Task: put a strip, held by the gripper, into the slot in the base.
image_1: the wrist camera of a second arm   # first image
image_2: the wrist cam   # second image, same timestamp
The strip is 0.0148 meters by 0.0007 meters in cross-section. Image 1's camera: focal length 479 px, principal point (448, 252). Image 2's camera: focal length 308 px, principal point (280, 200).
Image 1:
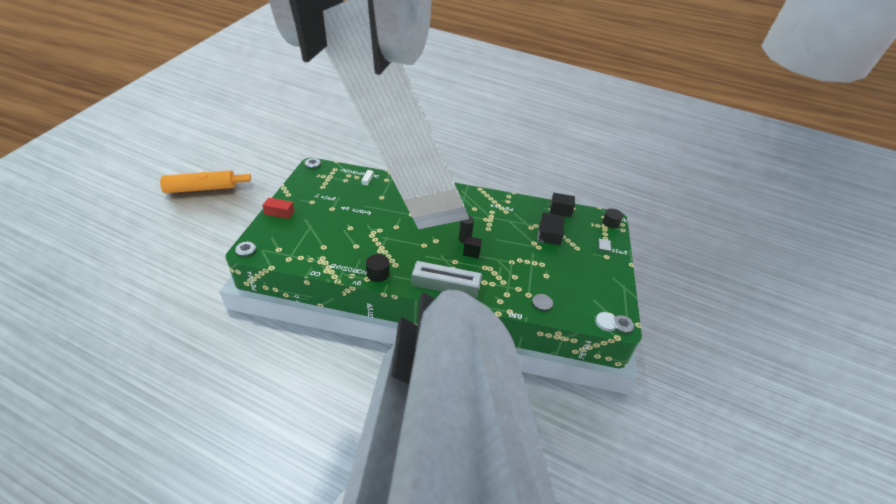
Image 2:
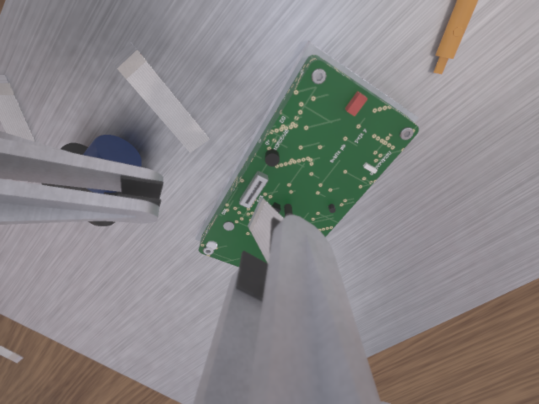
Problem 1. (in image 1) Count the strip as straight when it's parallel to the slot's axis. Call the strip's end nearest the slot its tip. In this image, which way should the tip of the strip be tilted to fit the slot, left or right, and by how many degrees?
Left, 25 degrees
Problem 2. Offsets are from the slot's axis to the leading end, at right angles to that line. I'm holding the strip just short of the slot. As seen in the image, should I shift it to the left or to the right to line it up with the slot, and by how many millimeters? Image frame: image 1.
To the right, 2 mm
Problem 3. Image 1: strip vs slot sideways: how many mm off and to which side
2 mm, left
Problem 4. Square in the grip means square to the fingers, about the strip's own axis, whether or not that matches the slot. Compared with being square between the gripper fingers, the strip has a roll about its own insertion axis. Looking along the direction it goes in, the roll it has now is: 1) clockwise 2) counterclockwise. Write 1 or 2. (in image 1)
2
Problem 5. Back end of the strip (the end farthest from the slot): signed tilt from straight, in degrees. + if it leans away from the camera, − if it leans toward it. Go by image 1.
3°
